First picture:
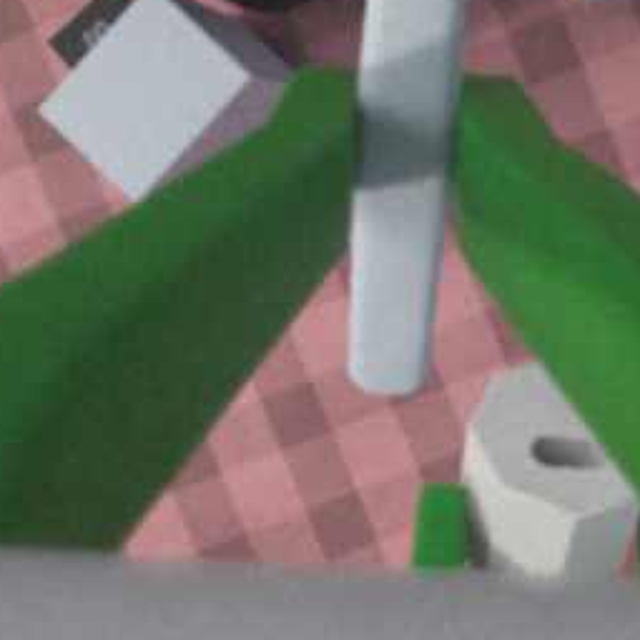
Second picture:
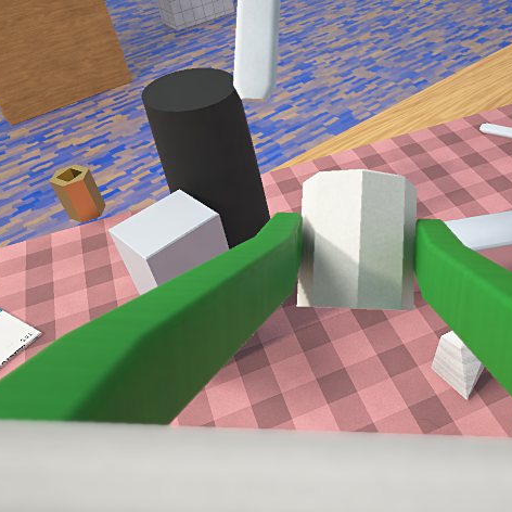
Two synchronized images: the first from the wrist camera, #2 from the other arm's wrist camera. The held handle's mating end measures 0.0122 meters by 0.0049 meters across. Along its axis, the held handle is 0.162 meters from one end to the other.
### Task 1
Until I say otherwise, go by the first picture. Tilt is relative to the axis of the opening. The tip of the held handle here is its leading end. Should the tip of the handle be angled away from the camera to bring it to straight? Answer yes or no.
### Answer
no
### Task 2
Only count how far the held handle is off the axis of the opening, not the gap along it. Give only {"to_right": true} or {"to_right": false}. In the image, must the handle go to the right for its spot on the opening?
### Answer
{"to_right": true}
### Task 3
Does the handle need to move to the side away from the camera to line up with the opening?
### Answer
Yes
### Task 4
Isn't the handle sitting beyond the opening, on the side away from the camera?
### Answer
No
